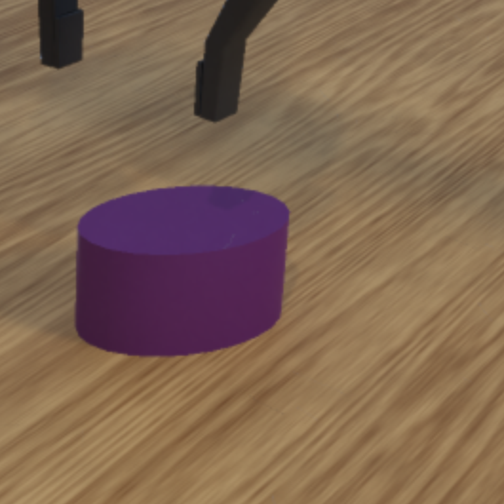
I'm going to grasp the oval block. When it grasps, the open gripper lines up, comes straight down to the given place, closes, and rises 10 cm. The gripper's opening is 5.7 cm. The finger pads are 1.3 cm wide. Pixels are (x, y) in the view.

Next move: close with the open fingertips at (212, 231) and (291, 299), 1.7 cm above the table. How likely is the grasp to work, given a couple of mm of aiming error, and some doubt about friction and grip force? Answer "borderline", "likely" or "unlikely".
borderline
